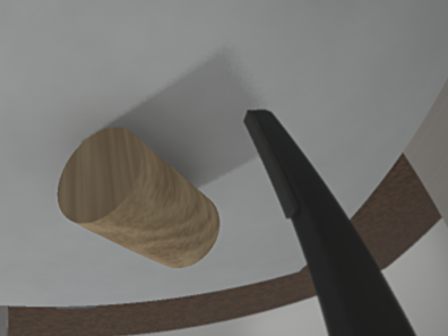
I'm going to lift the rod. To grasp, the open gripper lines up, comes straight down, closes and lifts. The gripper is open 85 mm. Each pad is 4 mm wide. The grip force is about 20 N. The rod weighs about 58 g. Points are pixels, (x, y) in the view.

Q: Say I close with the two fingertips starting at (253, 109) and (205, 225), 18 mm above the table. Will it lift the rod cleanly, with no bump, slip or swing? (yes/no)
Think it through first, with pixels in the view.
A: Way in: clear.
The fingers overlap it by 15 mm from their tips.
They only catch its edge, so the first finger pushes it aside.
Answer: no
